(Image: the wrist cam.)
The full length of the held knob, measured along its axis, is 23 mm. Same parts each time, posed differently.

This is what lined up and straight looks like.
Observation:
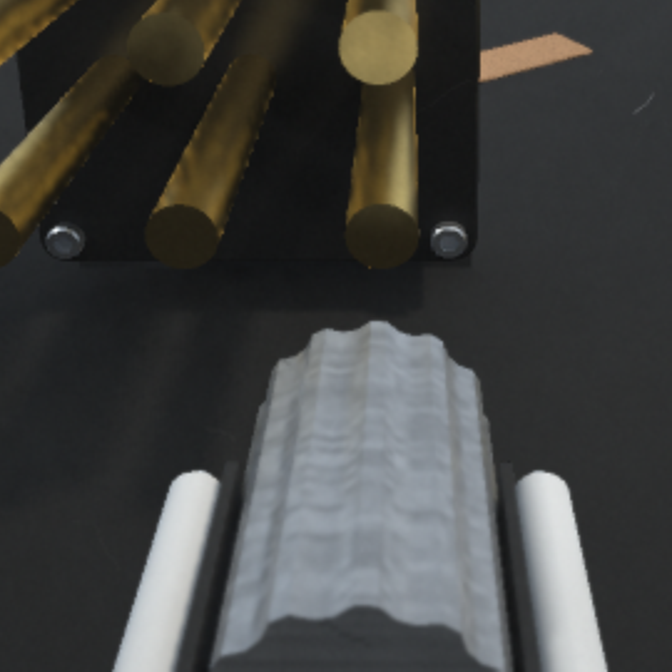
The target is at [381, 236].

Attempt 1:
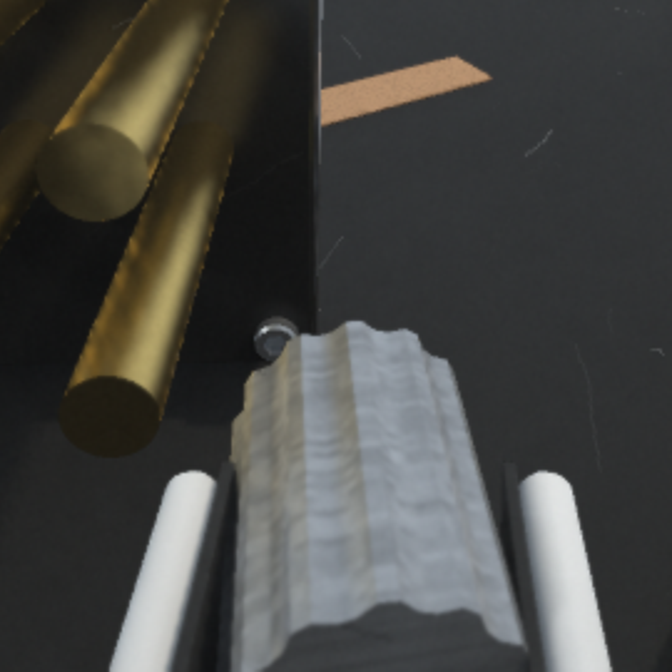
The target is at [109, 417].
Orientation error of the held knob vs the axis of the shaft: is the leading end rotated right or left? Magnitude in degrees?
Left, 5 deg
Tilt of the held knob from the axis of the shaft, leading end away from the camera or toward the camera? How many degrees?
Away, 2 deg

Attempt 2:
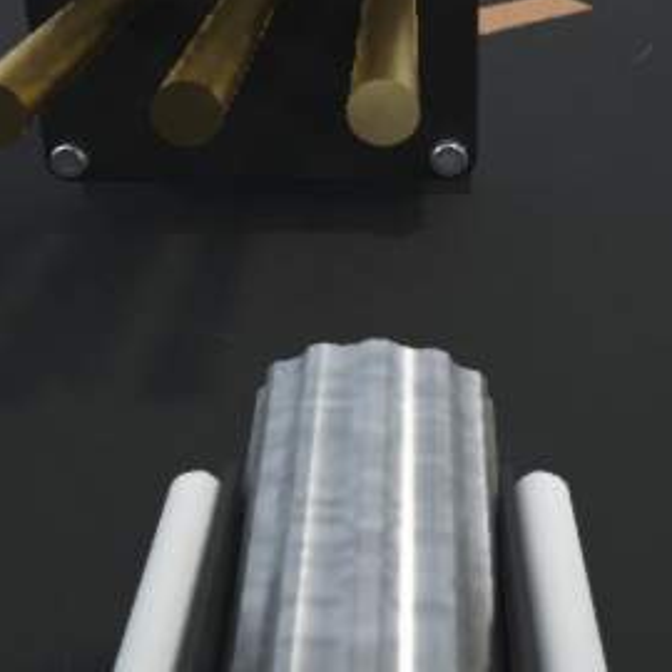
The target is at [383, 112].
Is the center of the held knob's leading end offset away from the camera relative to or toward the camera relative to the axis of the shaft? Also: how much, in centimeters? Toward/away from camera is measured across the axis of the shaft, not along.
Away, 1.1 cm
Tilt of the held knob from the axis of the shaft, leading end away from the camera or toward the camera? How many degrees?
Toward, 22 deg

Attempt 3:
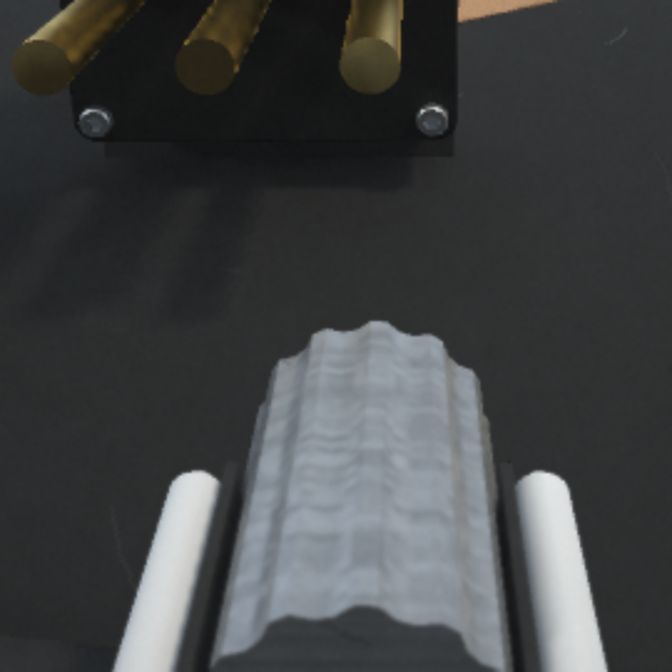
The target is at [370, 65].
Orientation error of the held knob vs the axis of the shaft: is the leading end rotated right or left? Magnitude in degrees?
0 deg
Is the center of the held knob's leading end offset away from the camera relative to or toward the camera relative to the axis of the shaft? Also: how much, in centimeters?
Away, 1.1 cm
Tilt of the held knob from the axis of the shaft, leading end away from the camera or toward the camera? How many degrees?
0 deg

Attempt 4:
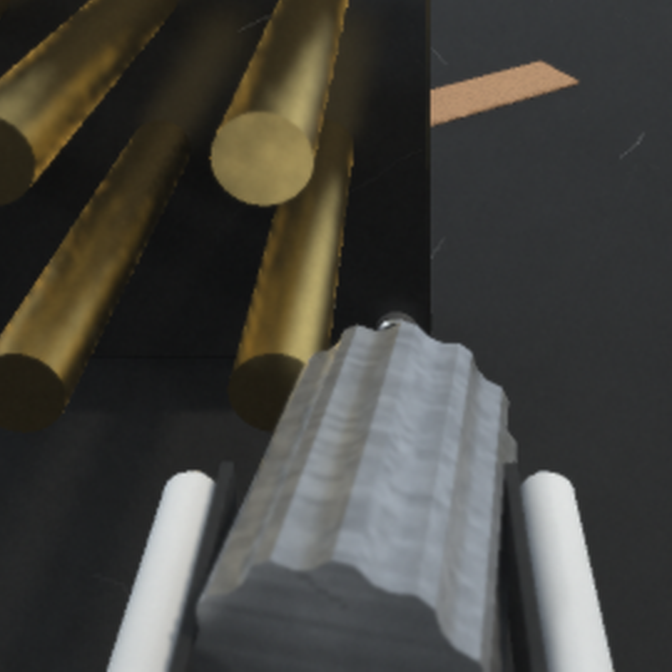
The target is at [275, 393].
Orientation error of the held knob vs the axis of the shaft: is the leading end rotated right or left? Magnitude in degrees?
Right, 10 deg
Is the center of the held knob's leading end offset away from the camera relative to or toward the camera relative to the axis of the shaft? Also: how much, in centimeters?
Toward, 0.1 cm
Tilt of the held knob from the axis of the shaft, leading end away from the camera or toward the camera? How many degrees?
Away, 5 deg

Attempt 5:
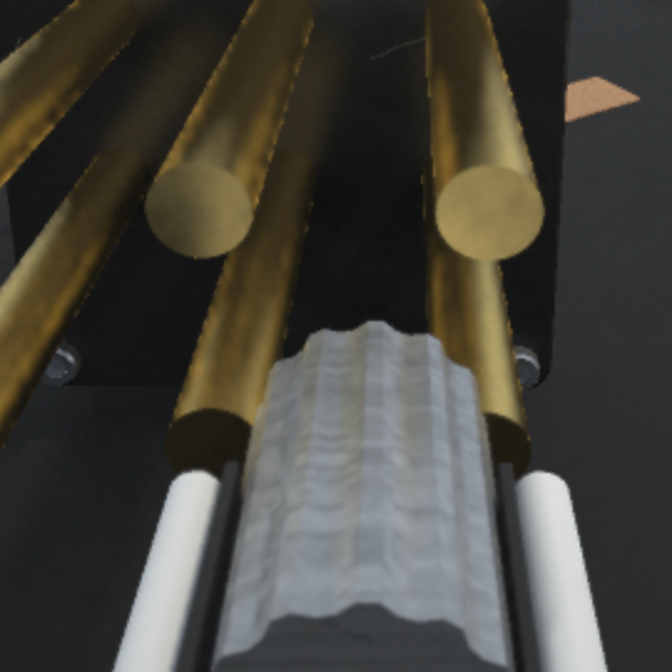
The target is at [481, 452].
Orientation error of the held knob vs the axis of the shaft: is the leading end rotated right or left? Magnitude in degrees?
Left, 1 deg
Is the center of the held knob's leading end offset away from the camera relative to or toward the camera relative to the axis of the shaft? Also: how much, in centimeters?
Toward, 0.4 cm
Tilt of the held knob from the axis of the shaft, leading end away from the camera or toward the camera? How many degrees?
0 deg

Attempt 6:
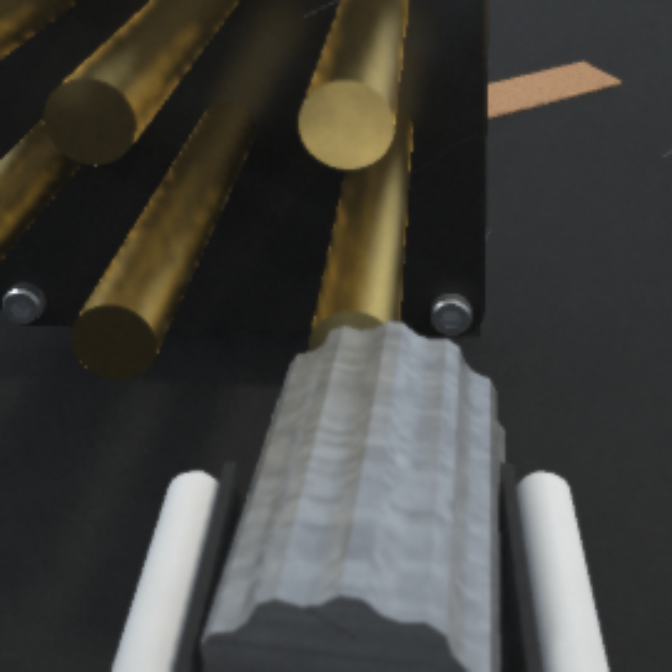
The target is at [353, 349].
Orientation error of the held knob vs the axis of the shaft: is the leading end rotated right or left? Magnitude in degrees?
Right, 3 deg
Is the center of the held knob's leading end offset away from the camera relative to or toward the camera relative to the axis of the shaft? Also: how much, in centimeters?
Toward, 0.1 cm
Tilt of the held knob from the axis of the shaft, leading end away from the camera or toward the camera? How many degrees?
0 deg

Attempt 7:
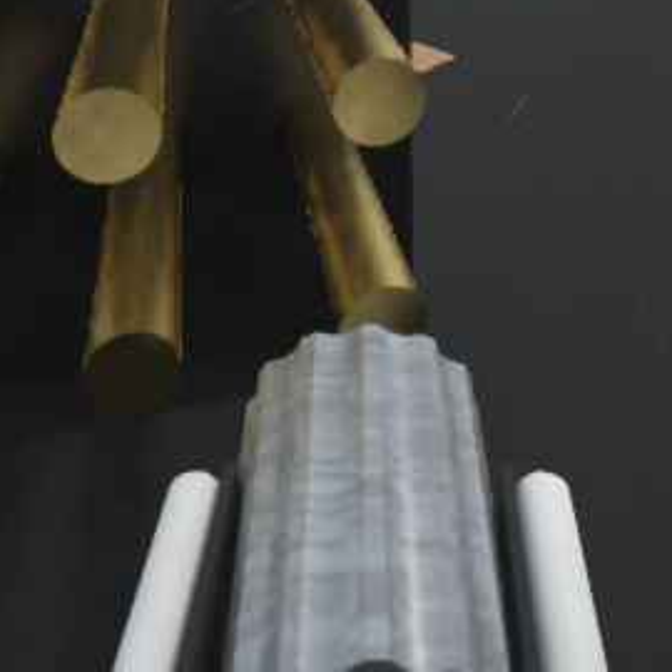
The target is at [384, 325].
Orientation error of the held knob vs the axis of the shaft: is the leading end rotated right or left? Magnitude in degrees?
Right, 13 deg
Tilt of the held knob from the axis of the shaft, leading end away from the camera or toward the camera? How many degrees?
Toward, 6 deg
